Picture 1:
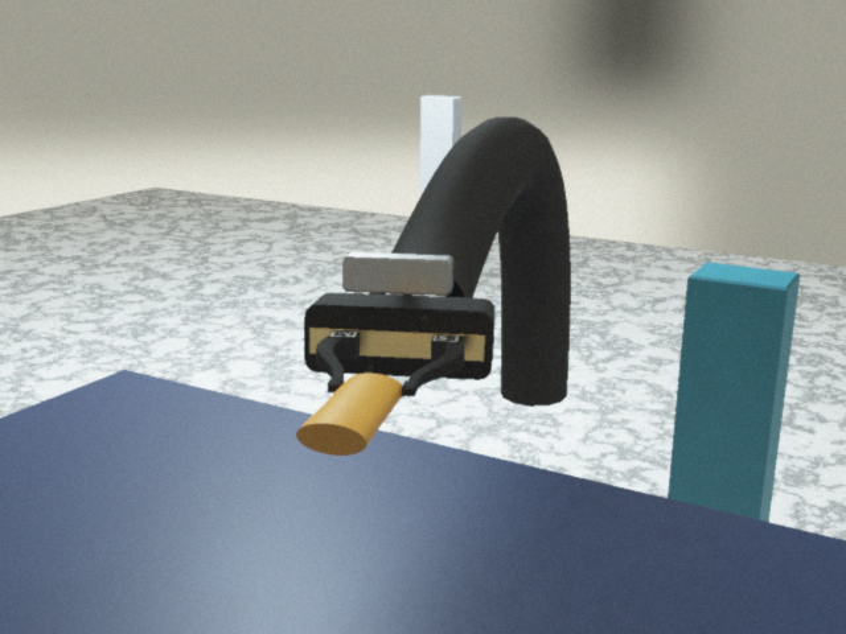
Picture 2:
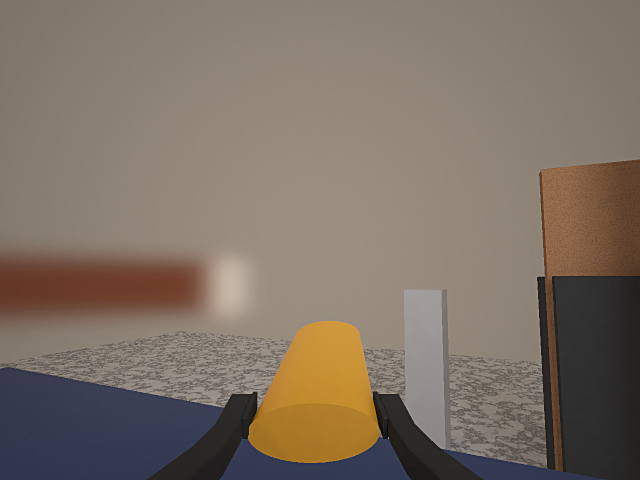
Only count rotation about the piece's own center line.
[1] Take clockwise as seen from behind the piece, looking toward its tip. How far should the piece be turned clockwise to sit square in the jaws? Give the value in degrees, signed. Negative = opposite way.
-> 4
